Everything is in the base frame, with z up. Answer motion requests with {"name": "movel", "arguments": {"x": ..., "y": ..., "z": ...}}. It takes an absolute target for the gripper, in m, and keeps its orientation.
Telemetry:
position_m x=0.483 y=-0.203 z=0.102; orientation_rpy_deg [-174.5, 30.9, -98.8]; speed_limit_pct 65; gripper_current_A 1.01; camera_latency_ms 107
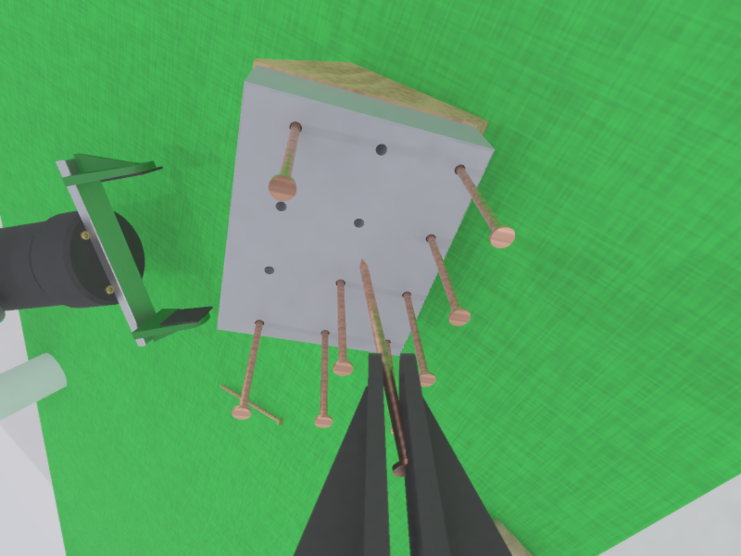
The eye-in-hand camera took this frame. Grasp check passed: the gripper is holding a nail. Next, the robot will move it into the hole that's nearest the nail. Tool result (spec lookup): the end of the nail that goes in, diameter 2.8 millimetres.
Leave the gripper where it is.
{"name": "movel", "arguments": {"x": 0.483, "y": -0.203, "z": 0.102}}
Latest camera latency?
107 ms
